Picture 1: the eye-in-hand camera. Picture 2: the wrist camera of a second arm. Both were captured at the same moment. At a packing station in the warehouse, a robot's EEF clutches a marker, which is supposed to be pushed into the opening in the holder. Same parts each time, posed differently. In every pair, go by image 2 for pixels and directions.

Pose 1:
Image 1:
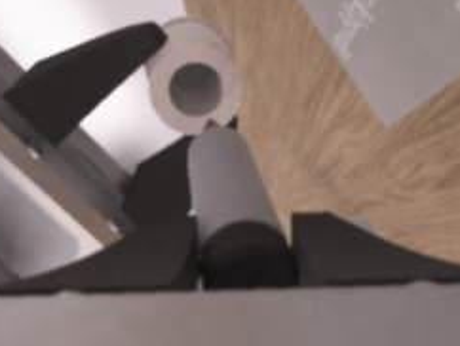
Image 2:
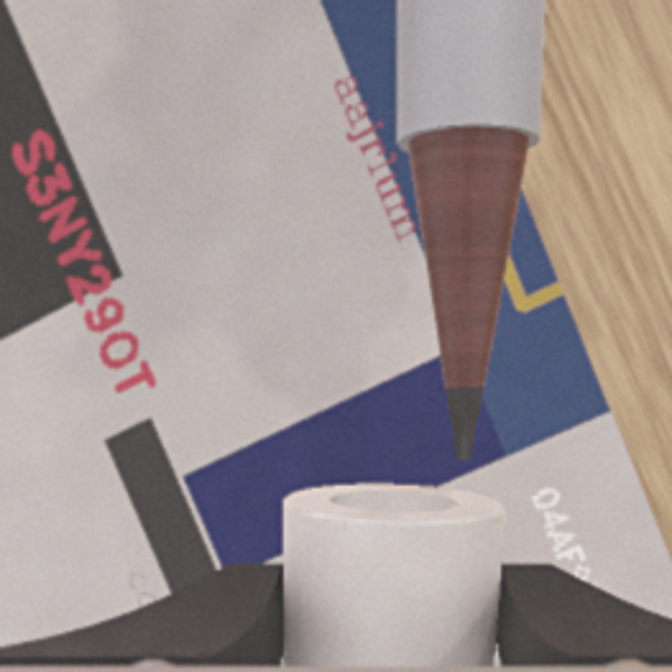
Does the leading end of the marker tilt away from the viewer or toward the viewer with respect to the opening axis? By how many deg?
0 degrees

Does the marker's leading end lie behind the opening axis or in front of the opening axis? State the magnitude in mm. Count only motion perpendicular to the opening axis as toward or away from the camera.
1.8 mm in front

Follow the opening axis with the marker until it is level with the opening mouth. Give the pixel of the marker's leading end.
(461, 505)

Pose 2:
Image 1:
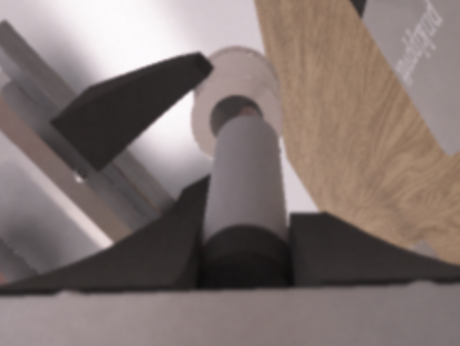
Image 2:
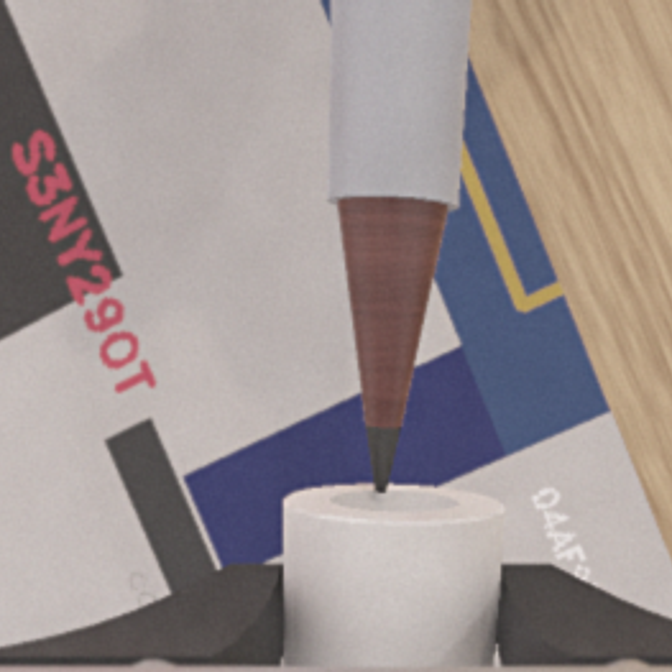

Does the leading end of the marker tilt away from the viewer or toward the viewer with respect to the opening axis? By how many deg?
2 degrees away

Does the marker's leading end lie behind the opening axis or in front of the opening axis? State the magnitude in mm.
5.9 mm behind

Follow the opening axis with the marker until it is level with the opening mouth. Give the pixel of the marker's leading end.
(380, 492)

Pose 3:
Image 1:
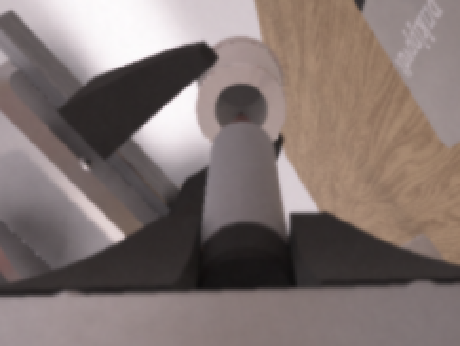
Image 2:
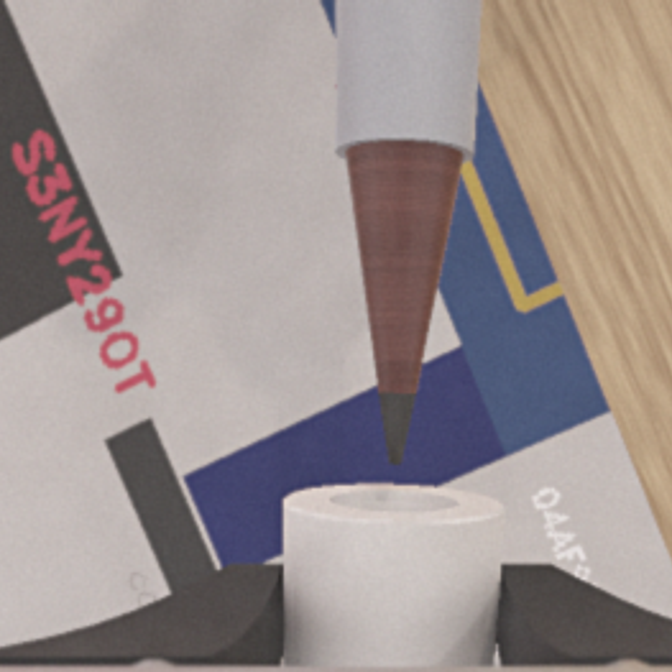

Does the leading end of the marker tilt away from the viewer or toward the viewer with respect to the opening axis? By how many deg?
0 degrees

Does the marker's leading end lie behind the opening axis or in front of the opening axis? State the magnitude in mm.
0.0 mm

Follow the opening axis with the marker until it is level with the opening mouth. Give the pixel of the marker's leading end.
(394, 500)
